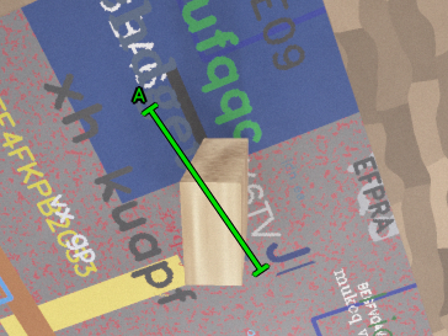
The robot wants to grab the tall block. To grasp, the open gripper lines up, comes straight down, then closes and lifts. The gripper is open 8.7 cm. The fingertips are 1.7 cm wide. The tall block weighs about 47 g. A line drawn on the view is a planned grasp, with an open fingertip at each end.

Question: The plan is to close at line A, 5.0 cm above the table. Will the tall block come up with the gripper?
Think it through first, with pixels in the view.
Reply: Open fingertips: (149, 109) and (260, 270)
Way in: clear.
The fingers overlap it by 2.9 cm from their tips.
Width at the pads: 4.8 cm
Once gripped, the pads press on it head-on.
Weight: about 47 g
Center of mass: (220, 202), 0.0 cm horizontally from the middle of where it's gripped
The pads can hold that.
Answer: Yes.
